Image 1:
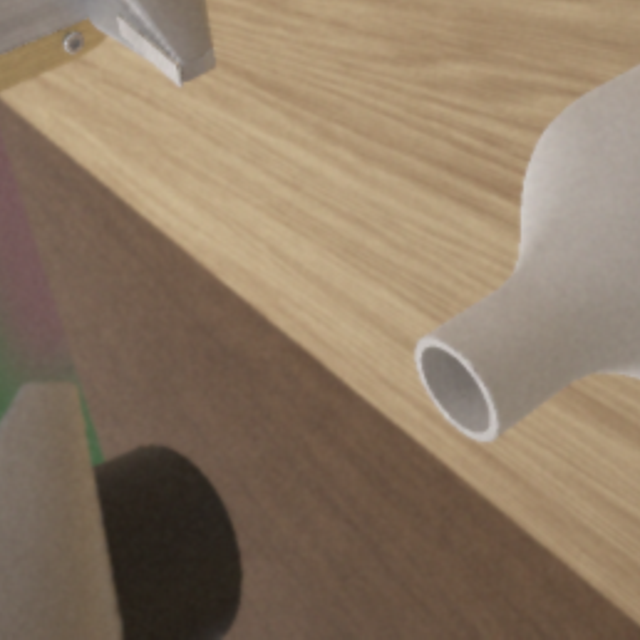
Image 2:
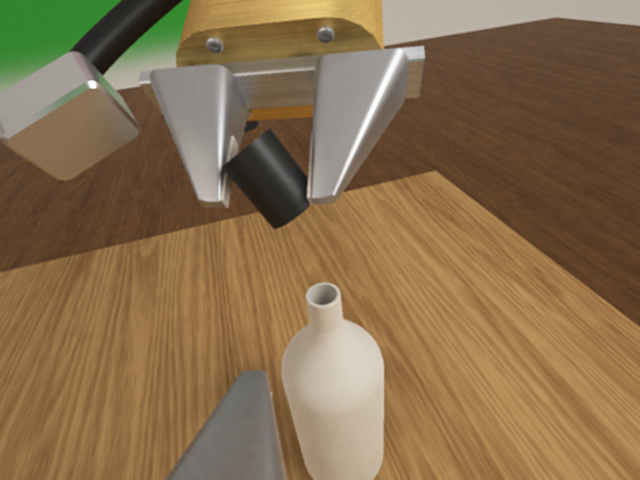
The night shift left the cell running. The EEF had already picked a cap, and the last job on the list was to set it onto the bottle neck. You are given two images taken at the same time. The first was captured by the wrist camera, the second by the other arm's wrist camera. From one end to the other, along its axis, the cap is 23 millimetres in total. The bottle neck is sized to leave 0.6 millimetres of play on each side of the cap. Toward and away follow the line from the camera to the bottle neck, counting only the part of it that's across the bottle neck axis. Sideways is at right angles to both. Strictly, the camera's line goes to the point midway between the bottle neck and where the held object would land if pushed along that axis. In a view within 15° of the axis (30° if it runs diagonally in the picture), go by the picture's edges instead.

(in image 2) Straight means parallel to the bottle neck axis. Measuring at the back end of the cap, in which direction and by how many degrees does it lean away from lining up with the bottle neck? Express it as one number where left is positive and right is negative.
+29.5°

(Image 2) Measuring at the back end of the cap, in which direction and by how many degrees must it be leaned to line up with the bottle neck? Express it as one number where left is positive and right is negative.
-29.5°

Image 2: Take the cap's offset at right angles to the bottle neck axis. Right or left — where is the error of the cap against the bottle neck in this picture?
Left

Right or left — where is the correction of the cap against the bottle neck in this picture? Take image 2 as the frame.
Right

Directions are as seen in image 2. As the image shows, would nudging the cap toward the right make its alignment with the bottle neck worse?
No

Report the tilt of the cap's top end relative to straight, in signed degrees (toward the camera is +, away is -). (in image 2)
-17.1°
